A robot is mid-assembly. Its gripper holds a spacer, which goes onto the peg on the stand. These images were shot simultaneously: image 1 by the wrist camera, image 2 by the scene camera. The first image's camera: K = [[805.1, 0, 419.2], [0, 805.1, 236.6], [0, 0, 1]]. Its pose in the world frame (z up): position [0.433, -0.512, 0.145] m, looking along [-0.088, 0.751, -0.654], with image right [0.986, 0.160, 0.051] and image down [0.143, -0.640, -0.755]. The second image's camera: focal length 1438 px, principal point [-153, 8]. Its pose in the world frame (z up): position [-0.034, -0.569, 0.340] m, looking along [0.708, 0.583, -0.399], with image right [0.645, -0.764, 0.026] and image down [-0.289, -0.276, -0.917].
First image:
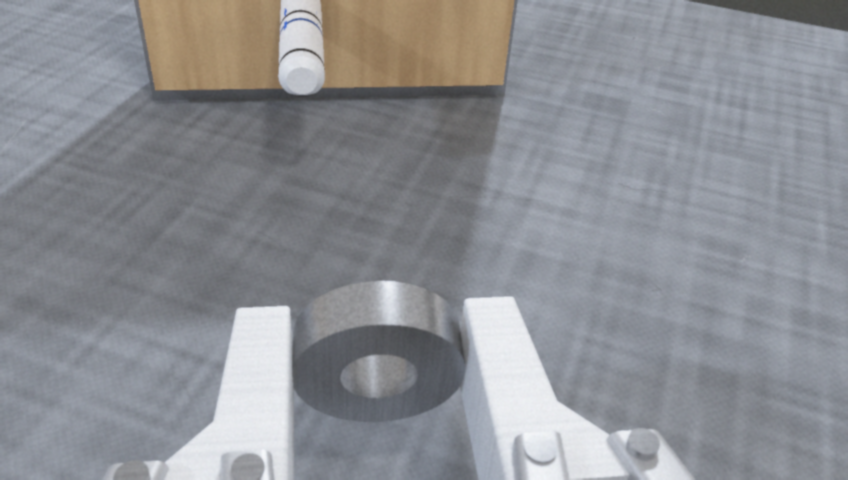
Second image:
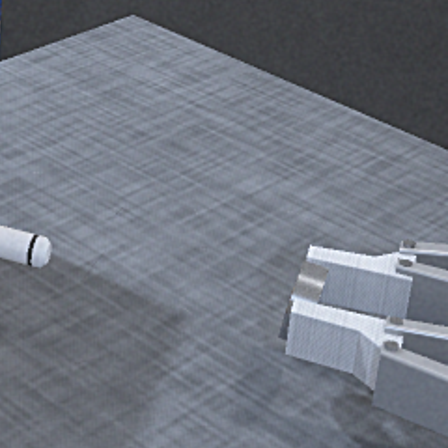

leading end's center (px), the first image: [376, 333]
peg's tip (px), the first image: [301, 80]
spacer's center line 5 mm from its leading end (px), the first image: [378, 356]
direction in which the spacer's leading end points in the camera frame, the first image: [-0.08, -0.73, 0.68]
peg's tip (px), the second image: [48, 254]
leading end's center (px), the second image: [290, 298]
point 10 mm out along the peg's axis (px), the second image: [73, 260]
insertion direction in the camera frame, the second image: [-0.91, -0.19, 0.37]
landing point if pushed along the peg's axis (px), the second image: [57, 239]
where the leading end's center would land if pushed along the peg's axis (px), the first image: [351, 82]

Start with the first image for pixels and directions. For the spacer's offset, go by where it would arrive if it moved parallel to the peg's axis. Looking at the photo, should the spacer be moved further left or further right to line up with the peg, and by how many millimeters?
Further left, 12.9 mm

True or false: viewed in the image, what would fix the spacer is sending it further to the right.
False

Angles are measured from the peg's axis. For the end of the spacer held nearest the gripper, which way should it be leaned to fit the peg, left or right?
right

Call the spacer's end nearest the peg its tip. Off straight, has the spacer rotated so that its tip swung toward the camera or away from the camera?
Toward the camera

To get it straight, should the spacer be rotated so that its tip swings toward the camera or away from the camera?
Away from the camera

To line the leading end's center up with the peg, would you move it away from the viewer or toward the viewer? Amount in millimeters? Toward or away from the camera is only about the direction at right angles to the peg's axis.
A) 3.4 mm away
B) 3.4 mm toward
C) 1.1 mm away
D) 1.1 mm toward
D

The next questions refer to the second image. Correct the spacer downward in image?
Yes

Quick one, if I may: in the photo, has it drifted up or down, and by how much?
Up, 6.4 mm

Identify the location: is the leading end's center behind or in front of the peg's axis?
behind

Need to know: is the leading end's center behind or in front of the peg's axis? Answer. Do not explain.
behind
